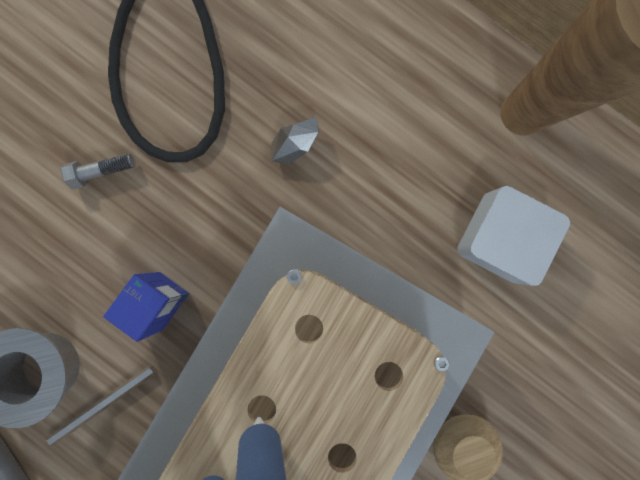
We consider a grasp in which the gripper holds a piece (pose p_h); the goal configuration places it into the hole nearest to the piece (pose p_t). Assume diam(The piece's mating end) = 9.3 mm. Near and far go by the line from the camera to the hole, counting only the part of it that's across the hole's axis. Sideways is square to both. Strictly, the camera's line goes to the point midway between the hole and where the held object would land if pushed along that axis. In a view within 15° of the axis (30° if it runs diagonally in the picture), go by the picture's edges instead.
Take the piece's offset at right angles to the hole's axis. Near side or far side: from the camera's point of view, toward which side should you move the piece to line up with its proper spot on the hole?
Near side

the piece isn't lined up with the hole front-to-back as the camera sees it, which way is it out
back, away from the camera

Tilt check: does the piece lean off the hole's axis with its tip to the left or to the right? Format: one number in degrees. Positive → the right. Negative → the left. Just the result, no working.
-9

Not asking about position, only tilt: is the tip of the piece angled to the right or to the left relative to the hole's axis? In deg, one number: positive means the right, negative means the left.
-9
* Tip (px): (259, 419)
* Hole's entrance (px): (261, 409)
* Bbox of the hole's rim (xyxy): [247, 395, 276, 424]
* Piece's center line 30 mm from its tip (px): (260, 458)
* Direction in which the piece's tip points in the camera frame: [-0.16, 0.03, 0.99]
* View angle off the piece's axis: 21°
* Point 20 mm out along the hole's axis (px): (253, 431)
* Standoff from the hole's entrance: 7 mm
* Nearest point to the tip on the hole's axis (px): (259, 417)
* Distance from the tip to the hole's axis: 1 mm
